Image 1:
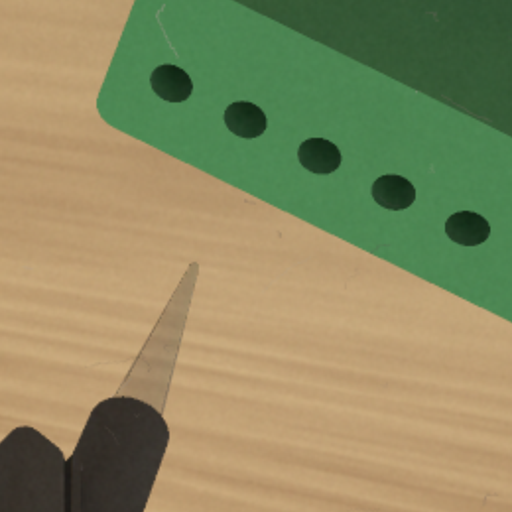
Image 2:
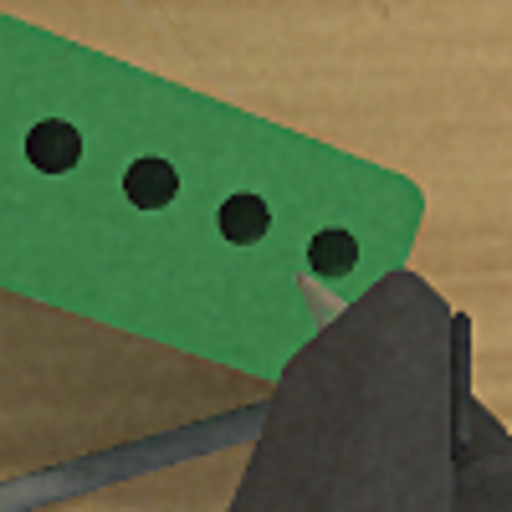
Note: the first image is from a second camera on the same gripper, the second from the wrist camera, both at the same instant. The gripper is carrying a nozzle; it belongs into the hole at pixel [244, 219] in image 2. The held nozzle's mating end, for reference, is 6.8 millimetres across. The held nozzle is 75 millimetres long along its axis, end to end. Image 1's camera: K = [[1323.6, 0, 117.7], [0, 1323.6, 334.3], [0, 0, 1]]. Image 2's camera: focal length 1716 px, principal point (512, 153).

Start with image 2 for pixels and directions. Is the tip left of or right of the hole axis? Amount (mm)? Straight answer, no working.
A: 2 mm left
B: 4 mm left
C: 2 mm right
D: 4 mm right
B
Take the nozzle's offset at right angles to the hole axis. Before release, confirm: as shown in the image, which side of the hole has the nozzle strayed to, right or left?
Left
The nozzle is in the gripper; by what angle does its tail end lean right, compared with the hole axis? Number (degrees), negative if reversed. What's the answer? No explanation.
-5
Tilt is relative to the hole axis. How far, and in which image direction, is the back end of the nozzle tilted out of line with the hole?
5° to the left
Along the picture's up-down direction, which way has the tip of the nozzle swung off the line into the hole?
Upward
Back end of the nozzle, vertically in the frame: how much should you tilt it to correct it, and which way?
10°, up
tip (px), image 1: (194, 265)
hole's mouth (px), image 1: (245, 119)
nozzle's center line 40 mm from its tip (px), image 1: (122, 444)
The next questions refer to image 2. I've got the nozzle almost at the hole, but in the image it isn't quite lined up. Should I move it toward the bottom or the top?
top
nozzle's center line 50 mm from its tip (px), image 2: (413, 416)
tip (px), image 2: (300, 277)
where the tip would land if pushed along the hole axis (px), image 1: (271, 96)
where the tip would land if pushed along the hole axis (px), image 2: (213, 259)
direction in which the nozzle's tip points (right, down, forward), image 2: [-0.30, -0.17, 0.94]
